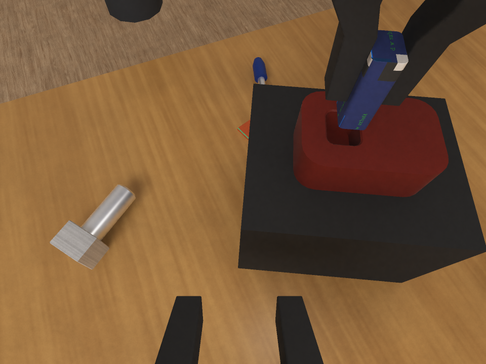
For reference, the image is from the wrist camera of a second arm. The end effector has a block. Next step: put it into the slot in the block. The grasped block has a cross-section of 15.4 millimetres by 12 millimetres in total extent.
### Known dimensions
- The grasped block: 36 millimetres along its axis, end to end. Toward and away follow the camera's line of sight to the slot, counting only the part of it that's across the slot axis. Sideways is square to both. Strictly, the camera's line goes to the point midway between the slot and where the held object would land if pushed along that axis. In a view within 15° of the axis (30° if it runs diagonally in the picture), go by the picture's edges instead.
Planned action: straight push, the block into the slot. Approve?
No. Move the block 1 mm toward the camera. Then push it straight in.
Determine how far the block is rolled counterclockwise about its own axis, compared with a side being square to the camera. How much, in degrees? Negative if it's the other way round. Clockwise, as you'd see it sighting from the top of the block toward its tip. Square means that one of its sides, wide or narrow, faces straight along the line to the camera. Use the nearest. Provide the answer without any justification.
25
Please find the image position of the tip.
(351, 115)
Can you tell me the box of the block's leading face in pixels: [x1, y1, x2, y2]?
[336, 100, 366, 130]
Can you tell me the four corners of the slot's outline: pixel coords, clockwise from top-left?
(325, 109), (358, 112), (361, 145), (327, 142)
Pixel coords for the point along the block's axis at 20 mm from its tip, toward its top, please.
(369, 81)
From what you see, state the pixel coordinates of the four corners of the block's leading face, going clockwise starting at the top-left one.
(336, 100), (363, 102), (366, 130), (338, 128)
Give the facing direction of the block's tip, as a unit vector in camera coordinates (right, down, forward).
[-0.02, 0.45, 0.89]
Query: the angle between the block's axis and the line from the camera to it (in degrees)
43
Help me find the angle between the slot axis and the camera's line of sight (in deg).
41
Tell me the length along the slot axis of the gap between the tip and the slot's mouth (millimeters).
7
